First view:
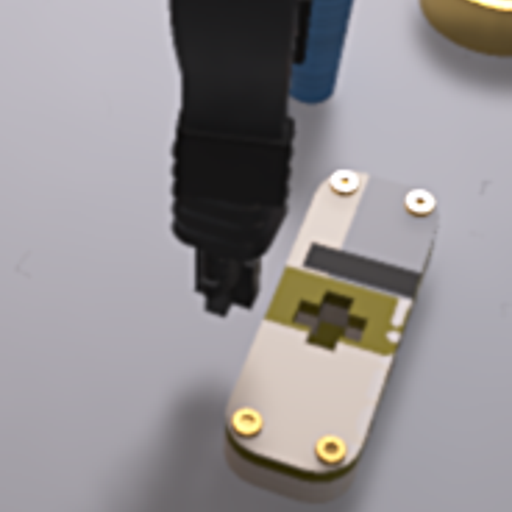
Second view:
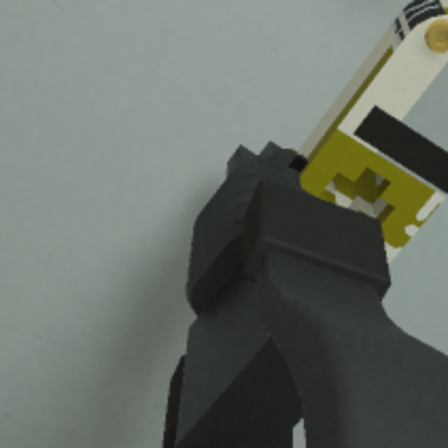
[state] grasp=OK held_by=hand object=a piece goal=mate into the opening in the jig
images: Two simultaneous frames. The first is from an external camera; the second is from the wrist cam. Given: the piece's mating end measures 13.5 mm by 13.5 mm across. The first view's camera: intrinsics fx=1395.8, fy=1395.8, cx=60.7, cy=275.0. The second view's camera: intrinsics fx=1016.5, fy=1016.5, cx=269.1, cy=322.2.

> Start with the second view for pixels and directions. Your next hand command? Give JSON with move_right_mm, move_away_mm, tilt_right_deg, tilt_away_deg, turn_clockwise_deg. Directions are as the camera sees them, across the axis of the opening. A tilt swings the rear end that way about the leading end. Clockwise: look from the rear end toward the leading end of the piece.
{"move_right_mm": 20.1, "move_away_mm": 11.3, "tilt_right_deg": 0, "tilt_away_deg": 2, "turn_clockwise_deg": -3}

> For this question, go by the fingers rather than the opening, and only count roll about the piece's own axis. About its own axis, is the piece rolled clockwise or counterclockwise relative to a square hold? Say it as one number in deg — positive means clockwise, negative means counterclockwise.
14

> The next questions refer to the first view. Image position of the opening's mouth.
x=329, y=320

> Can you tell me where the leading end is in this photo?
x=226, y=294

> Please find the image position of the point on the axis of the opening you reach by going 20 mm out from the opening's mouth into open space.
x=338, y=264

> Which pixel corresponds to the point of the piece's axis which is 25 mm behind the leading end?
x=229, y=218

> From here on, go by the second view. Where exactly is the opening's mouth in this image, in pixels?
x=357, y=201

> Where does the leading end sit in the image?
x=260, y=169

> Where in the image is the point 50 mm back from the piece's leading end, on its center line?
x=259, y=292

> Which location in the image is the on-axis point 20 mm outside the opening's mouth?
x=365, y=248

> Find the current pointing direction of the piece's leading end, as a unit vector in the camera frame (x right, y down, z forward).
[0.00, -0.54, 0.84]

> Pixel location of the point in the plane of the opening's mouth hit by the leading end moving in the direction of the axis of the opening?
x=260, y=162

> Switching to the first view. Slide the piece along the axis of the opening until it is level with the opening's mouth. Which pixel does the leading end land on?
x=225, y=303

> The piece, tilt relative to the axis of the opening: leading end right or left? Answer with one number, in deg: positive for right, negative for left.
1
